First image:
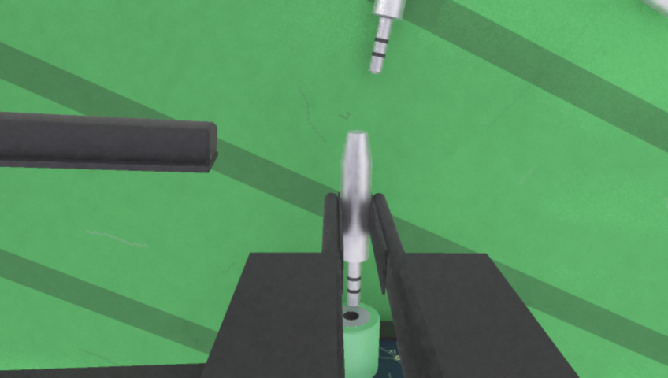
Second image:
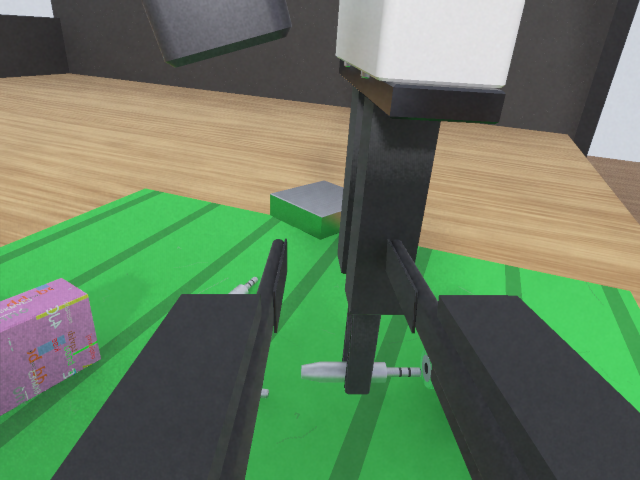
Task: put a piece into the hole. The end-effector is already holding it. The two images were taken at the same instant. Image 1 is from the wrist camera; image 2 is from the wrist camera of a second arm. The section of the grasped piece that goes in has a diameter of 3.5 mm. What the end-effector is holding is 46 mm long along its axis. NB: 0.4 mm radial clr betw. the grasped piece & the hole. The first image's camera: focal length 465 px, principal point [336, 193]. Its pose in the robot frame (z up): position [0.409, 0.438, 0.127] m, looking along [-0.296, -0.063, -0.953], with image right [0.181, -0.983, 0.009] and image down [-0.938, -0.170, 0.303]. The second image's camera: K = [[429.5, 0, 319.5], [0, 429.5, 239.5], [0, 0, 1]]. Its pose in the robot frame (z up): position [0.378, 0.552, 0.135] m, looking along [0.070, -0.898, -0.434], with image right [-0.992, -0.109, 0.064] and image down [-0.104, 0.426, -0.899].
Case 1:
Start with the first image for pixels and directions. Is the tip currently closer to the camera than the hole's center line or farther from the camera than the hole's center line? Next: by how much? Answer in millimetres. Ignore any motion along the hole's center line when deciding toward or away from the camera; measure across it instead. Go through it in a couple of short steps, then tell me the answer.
The first image: tip at [353, 304], hole at [351, 315]
The second image: tip at [420, 372], hole at [426, 368]
Let g be the gap along the axis, d the offset away from the first image's camera, and s the offset to the right in the first image
s ≈ 0.5 mm
In the first image it looks 2.8 mm out along the axis: 0.84 g + 0.53 d = 2.8
In the second image it looks 1.5 mm across the axis (down is positive): 0.7 d - 0.71 s = 1.5
Solving: g = 1.7 mm, d = 2.7 mm
=> Farther, 2.7 mm
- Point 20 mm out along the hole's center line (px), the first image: [352, 244]
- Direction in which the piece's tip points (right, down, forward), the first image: [-0.01, 0.95, 0.30]
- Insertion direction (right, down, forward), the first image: [-0.01, 0.95, 0.30]
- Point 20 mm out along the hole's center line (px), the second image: [374, 368]
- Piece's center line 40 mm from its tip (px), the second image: [316, 371]
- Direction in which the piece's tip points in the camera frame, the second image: [1.00, 0.03, 0.09]
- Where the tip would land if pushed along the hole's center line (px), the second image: [424, 372]
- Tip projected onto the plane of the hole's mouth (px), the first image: [353, 310]
